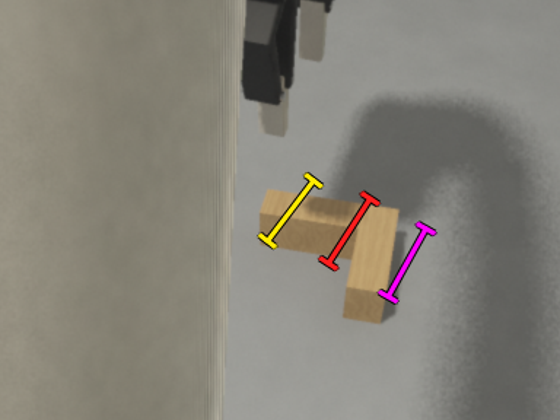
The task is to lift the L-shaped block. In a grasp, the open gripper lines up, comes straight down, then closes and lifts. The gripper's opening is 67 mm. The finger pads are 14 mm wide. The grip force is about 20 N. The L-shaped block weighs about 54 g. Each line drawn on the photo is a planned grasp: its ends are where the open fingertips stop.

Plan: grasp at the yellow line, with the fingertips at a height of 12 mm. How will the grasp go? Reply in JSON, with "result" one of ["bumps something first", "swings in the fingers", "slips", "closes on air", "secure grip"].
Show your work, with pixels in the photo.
Open fingertips: (267, 241) and (313, 180)
Way in: clear.
The fingers overlap it by 17 mm from their tips.
Width at the pads: 23 mm
Once gripped, the pads press on it head-on.
Weight: about 54 g
Center of mass: (342, 244), 44 mm horizontally from the middle of where it's gripped
The pads can hold that.
Answer: {"result": "secure grip"}
